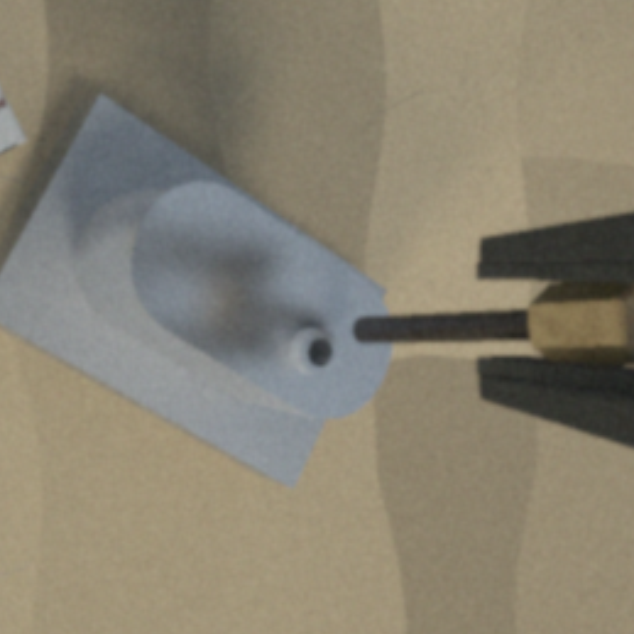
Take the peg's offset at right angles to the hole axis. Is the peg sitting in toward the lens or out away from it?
out
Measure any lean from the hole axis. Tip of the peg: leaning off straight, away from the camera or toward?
Toward
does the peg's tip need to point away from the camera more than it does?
yes
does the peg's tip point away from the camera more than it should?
no
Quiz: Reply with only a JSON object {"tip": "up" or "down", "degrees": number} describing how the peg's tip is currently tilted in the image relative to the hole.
{"tip": "down", "degrees": 5}
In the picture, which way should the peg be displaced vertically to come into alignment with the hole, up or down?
Down
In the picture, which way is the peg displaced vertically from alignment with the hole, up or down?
Up
